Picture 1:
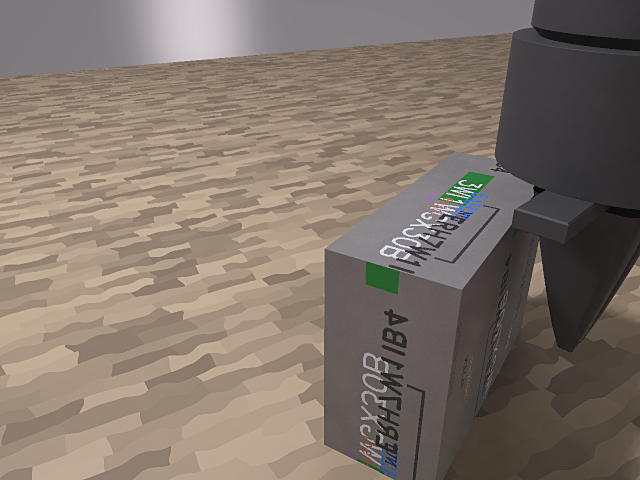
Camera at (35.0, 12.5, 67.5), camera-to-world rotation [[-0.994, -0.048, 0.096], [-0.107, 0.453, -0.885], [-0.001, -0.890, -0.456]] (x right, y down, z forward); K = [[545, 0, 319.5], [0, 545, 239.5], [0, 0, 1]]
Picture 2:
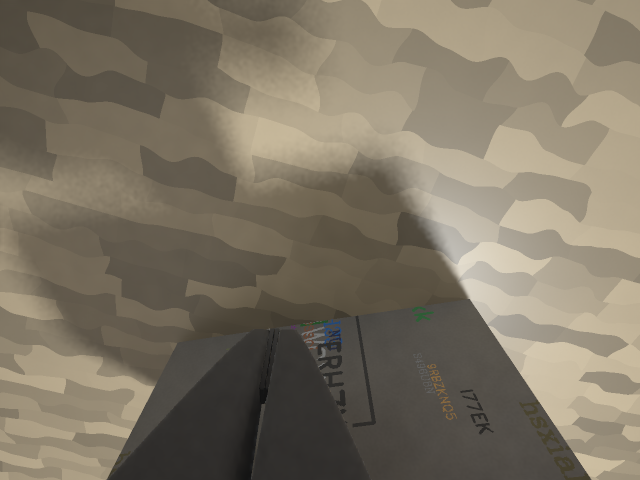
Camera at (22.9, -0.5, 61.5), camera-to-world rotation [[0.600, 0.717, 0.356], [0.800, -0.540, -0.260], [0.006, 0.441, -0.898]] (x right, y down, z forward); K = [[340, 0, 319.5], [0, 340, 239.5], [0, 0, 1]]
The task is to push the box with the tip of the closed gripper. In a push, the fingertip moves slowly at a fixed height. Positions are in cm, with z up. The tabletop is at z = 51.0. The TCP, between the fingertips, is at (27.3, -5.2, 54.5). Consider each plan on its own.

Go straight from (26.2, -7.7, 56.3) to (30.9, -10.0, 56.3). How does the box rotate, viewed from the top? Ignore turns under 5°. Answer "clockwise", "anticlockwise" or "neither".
anticlockwise

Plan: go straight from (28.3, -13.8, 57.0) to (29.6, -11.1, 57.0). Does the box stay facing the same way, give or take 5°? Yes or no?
Yes

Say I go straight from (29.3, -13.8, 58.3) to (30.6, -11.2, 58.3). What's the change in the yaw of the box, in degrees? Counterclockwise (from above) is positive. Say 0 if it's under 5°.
0

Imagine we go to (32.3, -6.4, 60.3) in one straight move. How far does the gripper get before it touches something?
About 1.9 cm

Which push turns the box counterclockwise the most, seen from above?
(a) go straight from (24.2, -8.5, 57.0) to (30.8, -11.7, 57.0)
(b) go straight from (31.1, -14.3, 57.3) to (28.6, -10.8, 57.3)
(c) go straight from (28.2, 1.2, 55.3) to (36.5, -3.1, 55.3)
(a)
